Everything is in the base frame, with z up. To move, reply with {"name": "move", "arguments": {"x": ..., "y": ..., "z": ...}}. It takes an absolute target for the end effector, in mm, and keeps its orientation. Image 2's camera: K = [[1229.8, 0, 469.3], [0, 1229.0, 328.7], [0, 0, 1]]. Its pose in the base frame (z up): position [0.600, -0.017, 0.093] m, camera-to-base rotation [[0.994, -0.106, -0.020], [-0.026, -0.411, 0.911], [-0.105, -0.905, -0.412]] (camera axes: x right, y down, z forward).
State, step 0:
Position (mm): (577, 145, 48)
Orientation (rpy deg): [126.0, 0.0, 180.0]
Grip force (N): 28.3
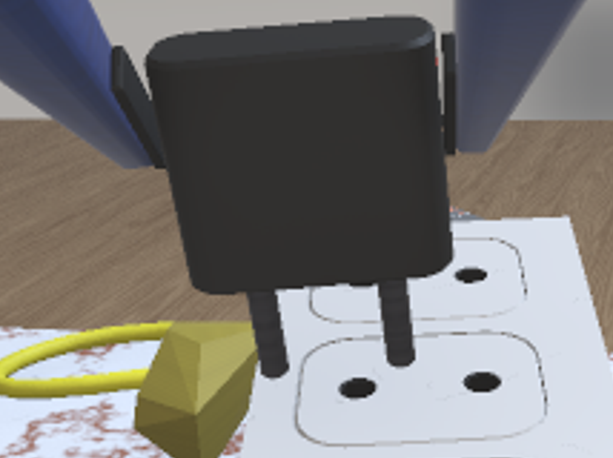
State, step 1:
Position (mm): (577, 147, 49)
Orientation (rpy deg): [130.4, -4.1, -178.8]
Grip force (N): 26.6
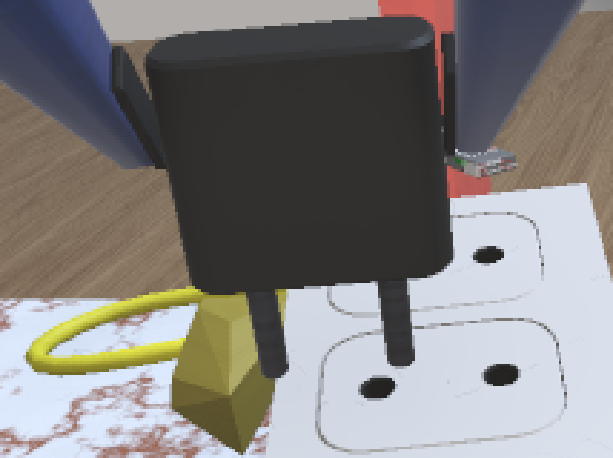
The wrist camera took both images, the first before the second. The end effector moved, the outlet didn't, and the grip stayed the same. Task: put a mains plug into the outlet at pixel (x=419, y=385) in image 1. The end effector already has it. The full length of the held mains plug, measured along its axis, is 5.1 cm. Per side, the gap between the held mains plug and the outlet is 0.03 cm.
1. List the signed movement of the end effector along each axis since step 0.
(0, 2, 1)
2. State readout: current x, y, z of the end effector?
(577, 147, 49)
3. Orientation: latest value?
[130.4, -4.1, -178.8]
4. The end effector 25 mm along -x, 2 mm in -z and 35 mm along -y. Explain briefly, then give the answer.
Now at (577, 147, 49)
Move by (-25, -35, -2)
x: 577 - 25 = 552
y: 147 - 35 = 112
z: 49 - 2 = 47
Answer: {"name": "move", "arguments": {"x": 552, "y": 112, "z": 47}}
